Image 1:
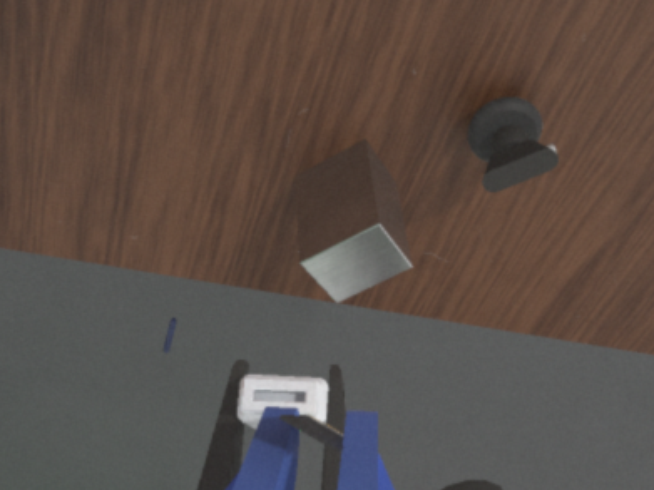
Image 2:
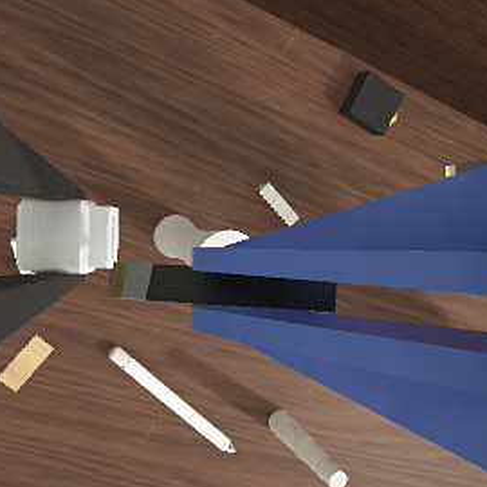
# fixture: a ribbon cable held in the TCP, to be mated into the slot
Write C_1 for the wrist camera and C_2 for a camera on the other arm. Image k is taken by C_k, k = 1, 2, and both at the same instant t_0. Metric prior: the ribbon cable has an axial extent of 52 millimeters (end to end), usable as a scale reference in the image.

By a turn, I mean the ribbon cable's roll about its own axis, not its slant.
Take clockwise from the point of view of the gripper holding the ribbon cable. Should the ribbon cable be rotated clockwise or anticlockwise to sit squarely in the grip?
anticlockwise
